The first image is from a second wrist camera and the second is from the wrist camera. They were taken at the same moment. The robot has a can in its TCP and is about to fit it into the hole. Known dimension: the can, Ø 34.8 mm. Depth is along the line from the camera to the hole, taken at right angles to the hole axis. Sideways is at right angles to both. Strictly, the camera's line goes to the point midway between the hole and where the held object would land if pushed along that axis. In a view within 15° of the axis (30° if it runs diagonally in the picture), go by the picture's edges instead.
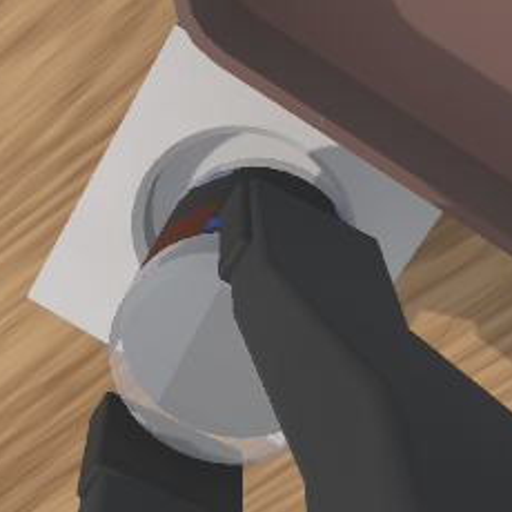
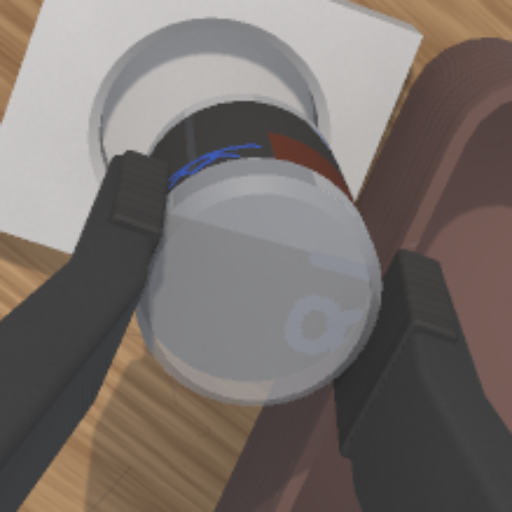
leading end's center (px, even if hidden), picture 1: (263, 244)
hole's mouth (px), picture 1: (242, 235)
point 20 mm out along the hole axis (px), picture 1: (223, 277)
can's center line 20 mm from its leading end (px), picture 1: (247, 290)
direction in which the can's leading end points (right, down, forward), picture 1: [0.16, -0.32, 0.94]
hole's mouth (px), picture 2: (210, 138)
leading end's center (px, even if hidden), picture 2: (238, 186)
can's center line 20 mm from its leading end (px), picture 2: (246, 229)
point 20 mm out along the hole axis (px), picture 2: (215, 171)
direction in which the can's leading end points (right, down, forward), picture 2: [-0.08, -0.25, 0.97]
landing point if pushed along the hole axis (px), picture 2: (234, 165)
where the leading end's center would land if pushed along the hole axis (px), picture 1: (272, 220)
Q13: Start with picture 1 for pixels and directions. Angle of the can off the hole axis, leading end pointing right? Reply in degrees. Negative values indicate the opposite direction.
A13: -1
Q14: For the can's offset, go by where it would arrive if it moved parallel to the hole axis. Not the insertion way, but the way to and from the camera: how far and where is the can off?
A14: 5.5 mm too close to the camera
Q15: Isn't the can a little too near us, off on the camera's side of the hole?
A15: Yes
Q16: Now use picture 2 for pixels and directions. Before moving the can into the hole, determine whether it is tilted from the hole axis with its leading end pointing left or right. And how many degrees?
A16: 0 deg
